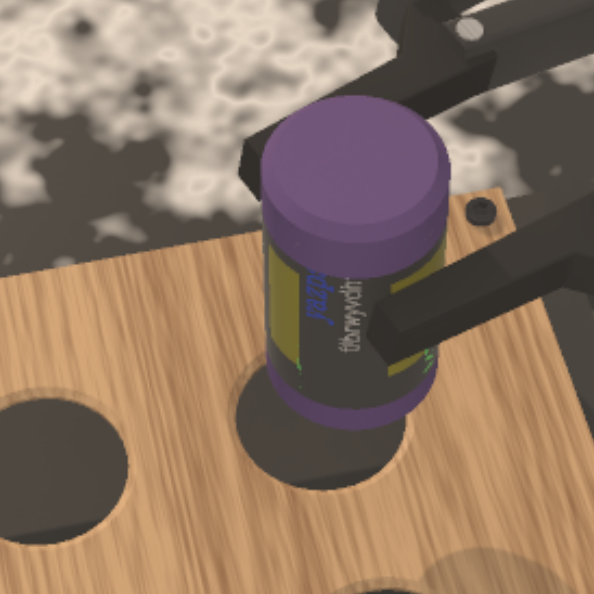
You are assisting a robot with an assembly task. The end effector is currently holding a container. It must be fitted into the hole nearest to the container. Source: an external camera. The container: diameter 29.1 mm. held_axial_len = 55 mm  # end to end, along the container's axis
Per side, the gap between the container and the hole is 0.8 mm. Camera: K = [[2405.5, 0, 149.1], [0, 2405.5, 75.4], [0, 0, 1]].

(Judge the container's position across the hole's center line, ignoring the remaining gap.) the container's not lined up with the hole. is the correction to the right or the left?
to the left
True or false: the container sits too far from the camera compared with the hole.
False
